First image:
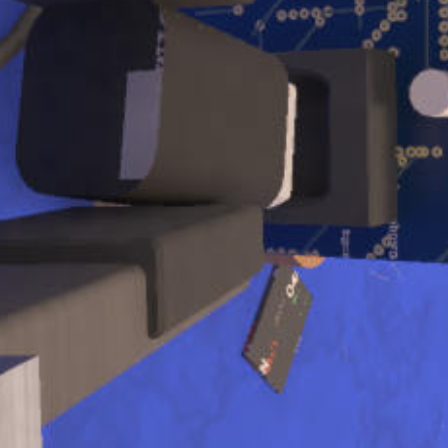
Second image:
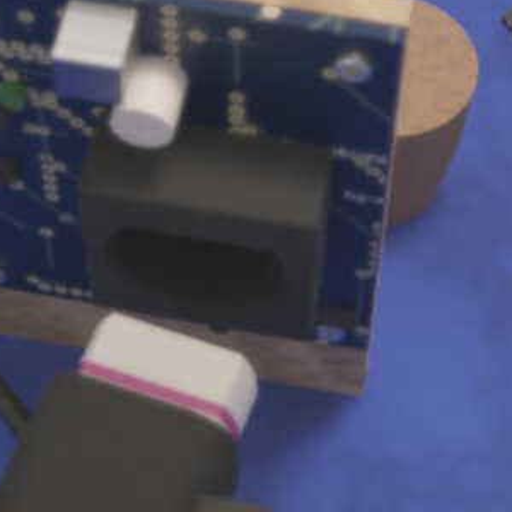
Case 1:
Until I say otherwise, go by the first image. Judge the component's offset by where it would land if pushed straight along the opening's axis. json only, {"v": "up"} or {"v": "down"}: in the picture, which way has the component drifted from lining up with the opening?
{"v": "down"}
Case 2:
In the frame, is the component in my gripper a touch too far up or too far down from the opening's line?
down
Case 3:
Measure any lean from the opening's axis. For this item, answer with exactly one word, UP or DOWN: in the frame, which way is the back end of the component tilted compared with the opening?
UP
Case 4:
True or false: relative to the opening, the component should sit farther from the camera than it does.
True
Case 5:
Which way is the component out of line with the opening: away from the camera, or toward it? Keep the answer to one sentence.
It is out of line toward the camera.
